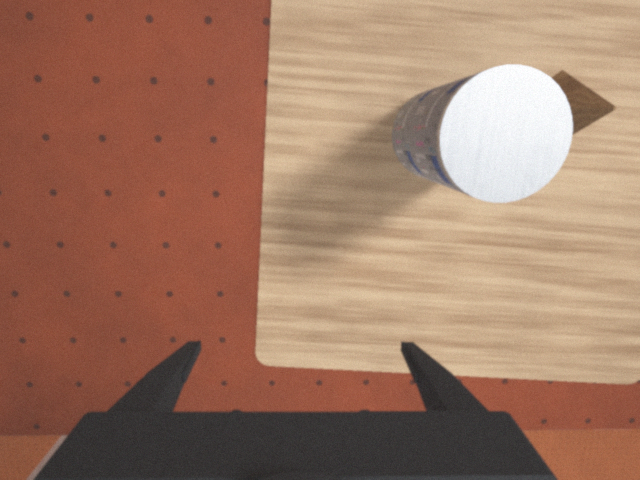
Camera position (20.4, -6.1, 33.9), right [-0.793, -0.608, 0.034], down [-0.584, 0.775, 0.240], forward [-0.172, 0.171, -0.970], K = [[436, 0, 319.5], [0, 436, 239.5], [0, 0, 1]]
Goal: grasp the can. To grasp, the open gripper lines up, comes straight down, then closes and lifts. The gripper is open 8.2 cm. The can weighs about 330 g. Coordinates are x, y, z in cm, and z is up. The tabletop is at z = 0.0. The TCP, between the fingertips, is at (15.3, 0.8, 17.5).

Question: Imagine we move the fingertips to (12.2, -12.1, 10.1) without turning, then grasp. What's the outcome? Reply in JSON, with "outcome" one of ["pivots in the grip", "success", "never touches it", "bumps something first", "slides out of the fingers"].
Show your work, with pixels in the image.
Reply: Open fingertips: (417, 133) and (567, 136)
Their height above the table: 10.1 cm
Way in: clear.
The fingers overlap it by 2.1 cm from their tips.
Width at the pads: 6.5 cm
Once gripped, the pads press on it head-on.
Weight: about 330 g
Center of mass: (462, 135), 0.1 cm horizontally from the middle of where it's gripped
The pads can hold that.
Answer: {"outcome": "success"}

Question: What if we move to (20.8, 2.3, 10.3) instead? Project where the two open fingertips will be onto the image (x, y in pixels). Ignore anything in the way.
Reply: (132, 249) and (280, 251)

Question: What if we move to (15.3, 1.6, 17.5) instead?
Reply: (190, 359) and (388, 360)

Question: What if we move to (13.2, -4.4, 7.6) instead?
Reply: (313, 225) and (444, 227)

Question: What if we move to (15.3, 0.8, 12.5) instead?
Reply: (223, 298) and (380, 300)
